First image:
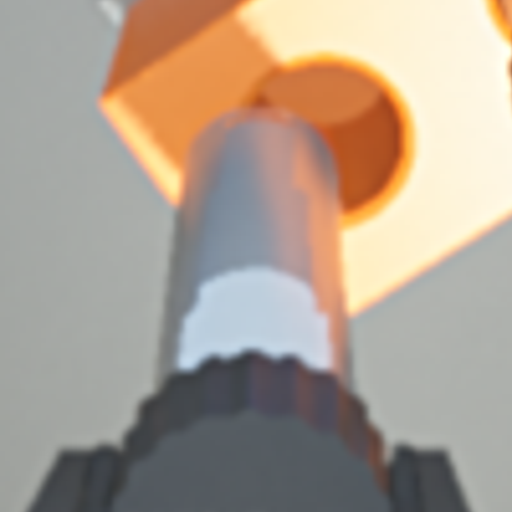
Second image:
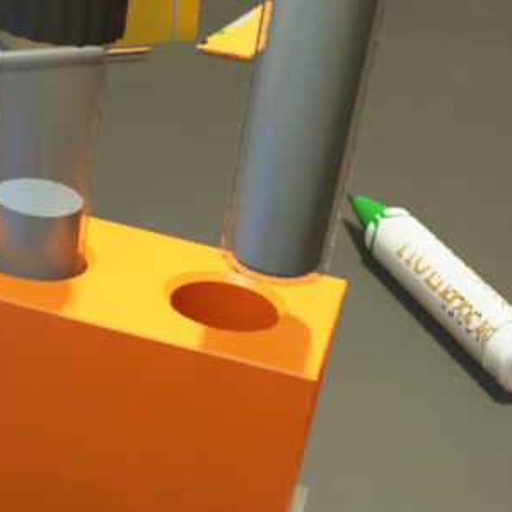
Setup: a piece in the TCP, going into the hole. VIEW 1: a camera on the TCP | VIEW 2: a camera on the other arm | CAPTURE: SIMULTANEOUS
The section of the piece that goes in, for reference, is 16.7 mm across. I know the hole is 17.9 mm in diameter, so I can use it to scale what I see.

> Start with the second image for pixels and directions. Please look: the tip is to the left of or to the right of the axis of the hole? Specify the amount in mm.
Right, 6.2 mm
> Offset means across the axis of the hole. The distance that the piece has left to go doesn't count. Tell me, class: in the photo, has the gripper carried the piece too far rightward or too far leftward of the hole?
It has carried it too far rightward.
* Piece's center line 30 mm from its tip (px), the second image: (311, 70)
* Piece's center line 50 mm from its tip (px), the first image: (255, 352)
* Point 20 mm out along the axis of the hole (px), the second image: (248, 182)
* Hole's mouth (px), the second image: (225, 300)
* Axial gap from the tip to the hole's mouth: 9.4 mm
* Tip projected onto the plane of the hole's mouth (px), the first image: (260, 154)
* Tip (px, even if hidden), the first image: (258, 180)
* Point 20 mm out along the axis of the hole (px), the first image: (325, 199)
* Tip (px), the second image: (272, 264)
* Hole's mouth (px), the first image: (324, 143)
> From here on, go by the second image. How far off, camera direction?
3.6 mm too close to the camera.
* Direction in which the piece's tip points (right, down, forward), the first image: [-0.01, -0.41, 0.91]
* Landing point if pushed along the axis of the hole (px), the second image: (261, 317)
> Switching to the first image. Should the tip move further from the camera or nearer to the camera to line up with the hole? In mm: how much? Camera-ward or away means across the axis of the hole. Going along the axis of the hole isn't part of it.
Nearer, 1.4 mm
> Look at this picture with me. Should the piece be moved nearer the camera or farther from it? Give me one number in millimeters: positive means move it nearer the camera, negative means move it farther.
+1.4 mm
